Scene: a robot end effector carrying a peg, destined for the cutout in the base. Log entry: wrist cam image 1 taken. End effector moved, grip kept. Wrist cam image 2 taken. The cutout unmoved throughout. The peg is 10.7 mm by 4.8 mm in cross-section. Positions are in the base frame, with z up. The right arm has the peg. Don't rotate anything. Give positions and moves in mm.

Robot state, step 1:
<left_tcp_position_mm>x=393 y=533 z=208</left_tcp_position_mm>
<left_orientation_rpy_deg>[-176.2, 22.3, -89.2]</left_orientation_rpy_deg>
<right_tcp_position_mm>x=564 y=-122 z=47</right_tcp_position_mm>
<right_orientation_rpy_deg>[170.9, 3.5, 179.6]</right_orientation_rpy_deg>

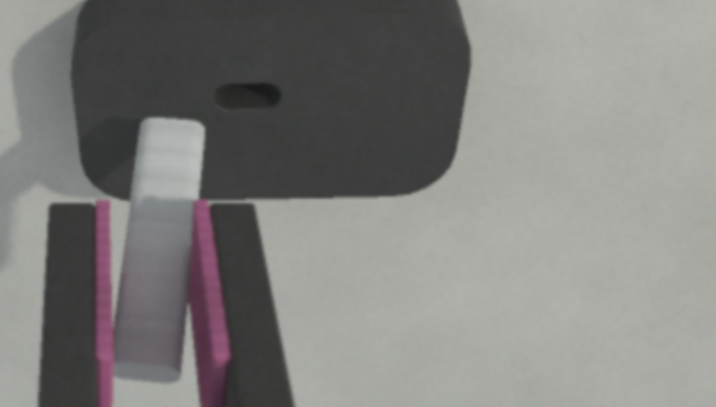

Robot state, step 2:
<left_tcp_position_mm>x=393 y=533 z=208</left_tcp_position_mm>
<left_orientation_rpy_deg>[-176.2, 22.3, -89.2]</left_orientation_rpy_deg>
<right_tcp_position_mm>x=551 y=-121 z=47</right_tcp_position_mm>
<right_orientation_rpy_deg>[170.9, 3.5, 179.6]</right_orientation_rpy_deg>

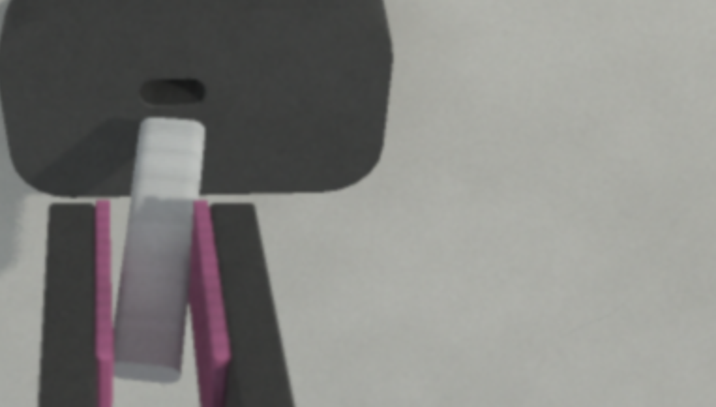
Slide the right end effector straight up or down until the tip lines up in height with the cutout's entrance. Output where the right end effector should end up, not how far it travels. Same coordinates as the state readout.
x=551 y=-121 z=39
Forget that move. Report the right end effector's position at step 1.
x=564 y=-122 z=47
